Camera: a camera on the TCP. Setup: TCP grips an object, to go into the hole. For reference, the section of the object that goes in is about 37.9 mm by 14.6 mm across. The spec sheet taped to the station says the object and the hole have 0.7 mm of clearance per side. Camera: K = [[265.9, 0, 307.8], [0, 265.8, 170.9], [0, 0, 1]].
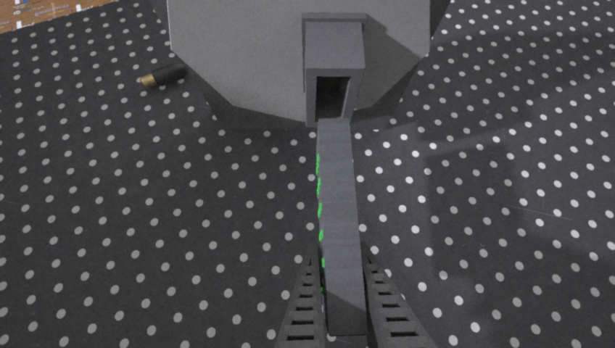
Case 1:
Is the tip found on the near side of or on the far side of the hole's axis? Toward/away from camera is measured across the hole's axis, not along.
Far side
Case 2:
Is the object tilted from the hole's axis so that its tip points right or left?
Left
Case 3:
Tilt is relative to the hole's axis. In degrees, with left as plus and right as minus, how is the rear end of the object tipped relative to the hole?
-2°
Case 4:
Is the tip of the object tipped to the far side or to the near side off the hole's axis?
Near side
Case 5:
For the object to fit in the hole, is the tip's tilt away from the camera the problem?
No
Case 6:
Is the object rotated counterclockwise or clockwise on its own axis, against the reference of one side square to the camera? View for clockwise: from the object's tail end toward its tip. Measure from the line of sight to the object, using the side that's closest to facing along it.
Clockwise
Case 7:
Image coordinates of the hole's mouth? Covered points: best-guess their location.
(330, 102)
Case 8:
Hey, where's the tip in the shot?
(330, 135)
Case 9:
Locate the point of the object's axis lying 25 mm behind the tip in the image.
(333, 179)
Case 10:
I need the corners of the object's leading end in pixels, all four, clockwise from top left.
(319, 118), (347, 117), (339, 147), (317, 148)
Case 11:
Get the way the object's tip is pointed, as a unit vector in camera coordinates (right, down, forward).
[-0.03, -0.95, 0.31]
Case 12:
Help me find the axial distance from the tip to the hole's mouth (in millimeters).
14.1
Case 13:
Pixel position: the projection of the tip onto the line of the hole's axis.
(331, 125)
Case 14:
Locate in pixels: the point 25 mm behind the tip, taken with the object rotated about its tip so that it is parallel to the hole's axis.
(331, 178)
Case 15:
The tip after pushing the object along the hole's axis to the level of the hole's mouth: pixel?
(329, 113)
